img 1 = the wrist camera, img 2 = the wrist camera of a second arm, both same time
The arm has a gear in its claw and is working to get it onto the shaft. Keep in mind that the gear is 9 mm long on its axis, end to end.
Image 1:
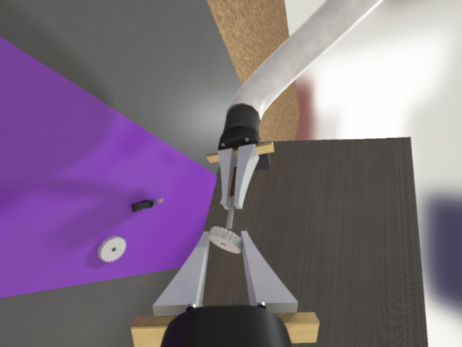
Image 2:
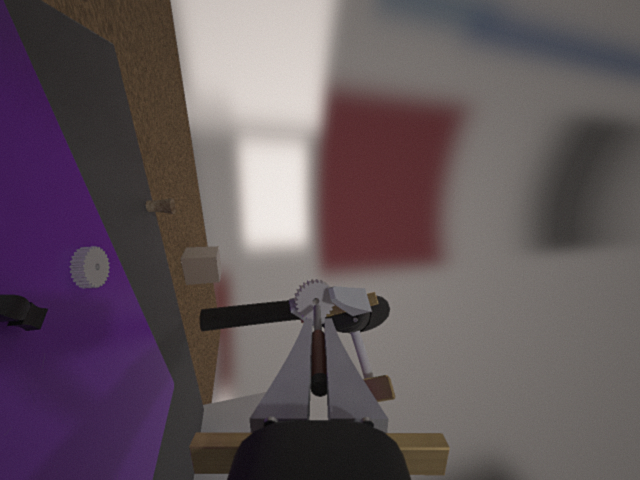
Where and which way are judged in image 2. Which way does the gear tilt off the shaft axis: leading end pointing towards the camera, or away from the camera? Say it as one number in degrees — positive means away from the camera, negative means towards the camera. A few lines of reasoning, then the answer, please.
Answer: Leading end at [315, 301]
10 mm back along its center line: [313, 297]
If it were straight, that would be at [315, 296]
The difference has a component of 0.9 px away from the camera
At about 1.01 px/mm, that's 0.9 / 1.01 = 0.9 mm
Its tail end leans asin(0.9 / 10) = 5° that way, so its leading end points towards the camera
Answer: -5
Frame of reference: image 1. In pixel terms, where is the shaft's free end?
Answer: [228, 228]
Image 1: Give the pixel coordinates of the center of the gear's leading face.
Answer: [227, 236]
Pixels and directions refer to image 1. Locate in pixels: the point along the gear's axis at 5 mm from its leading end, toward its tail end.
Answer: [225, 240]
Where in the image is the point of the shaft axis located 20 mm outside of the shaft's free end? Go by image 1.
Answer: [225, 248]
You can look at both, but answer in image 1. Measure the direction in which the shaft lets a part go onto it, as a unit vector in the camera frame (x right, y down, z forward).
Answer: [0.15, -0.79, 0.60]
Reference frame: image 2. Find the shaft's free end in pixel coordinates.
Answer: [317, 307]
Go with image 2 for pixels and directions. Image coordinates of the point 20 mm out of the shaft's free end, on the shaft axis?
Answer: [316, 296]
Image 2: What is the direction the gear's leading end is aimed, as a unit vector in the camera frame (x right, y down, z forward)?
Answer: [0.27, 0.15, -0.95]
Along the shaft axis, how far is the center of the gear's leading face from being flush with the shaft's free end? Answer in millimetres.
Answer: 7.6 mm
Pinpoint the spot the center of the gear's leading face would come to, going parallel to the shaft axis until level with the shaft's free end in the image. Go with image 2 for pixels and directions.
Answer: [316, 305]
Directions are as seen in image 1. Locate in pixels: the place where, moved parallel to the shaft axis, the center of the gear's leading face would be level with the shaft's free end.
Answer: [228, 228]
